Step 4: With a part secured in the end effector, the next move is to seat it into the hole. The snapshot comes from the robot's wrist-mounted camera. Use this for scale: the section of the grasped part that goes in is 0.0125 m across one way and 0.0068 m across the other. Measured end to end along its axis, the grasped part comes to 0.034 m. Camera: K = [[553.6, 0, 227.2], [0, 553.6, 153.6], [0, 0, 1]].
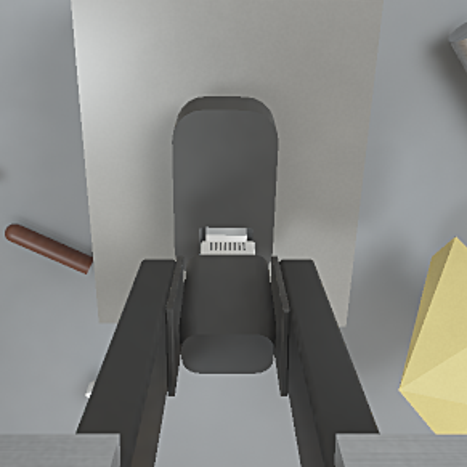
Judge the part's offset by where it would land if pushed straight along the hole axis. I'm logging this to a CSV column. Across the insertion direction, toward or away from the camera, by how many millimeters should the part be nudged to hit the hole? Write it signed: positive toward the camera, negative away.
1
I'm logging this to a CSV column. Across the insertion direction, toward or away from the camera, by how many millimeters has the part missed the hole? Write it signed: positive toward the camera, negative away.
-1
